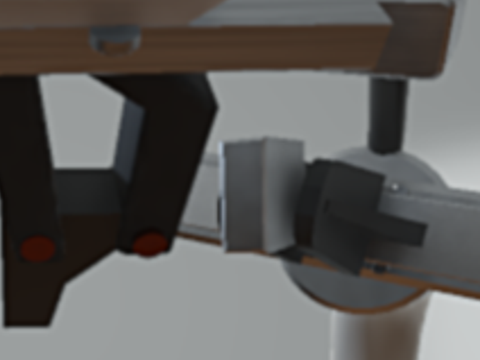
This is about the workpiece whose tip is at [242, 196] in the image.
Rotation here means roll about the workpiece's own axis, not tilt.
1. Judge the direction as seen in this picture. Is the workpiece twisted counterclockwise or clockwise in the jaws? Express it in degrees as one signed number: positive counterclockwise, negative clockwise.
13
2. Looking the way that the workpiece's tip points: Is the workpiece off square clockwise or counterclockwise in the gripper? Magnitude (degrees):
13° clockwise
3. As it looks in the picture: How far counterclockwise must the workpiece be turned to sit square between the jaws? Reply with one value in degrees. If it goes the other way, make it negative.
-13
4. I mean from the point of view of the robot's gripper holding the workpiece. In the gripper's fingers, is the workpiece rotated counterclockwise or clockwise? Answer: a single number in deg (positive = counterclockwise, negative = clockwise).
-13
